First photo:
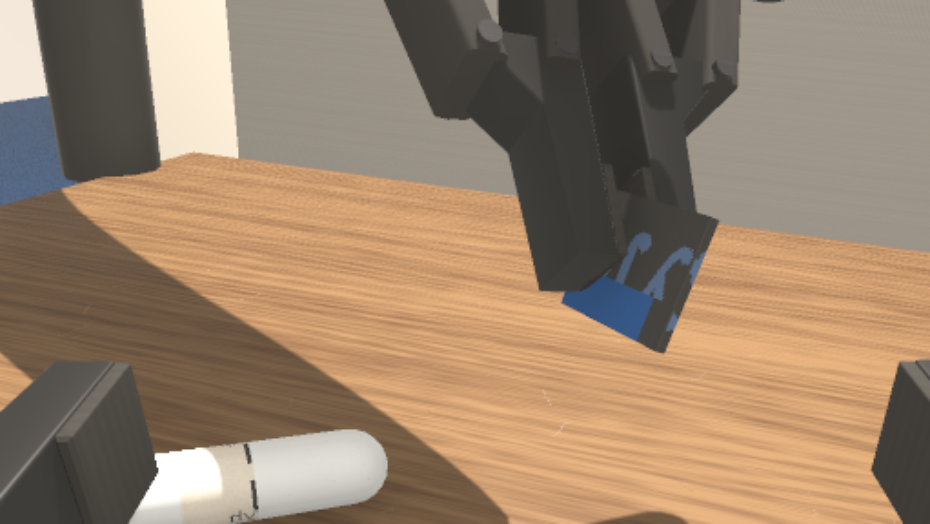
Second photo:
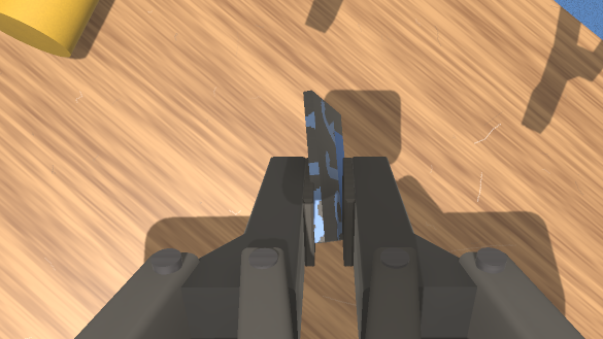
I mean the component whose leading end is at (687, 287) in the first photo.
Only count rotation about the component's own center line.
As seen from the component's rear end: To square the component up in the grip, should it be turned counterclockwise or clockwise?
clockwise
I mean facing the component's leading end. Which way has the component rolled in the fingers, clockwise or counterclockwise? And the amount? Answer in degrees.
clockwise, 16 deg
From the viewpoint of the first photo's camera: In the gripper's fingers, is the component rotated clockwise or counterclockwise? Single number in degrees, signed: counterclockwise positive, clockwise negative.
-16
